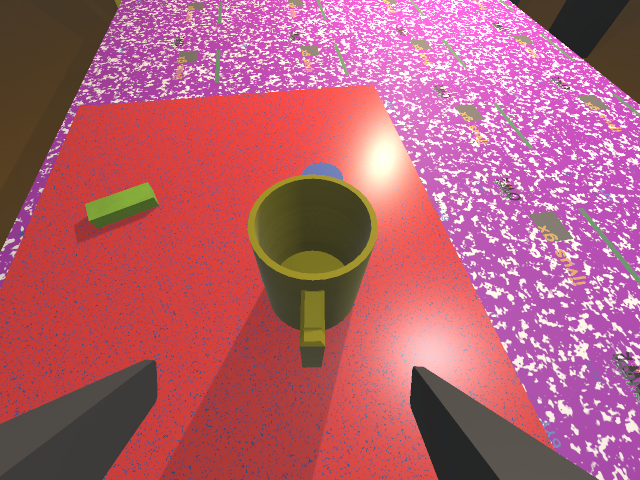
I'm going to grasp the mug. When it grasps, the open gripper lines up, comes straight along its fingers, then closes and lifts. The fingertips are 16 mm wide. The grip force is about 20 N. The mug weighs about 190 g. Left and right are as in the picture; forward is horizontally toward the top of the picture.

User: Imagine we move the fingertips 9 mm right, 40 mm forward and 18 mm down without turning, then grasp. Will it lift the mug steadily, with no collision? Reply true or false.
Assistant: false

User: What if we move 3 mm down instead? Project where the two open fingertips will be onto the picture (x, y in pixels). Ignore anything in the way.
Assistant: (160, 379) and (409, 385)

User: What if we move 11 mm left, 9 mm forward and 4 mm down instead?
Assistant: (139, 355) and (376, 361)

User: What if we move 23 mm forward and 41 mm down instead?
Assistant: (204, 342) and (381, 346)

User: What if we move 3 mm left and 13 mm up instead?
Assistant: (129, 373) and (412, 379)

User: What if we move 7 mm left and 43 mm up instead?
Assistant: (52, 353) and (433, 363)

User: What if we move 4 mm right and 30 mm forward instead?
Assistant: (188, 300) and (409, 306)

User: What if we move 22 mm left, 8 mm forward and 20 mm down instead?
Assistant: (132, 364) and (345, 369)
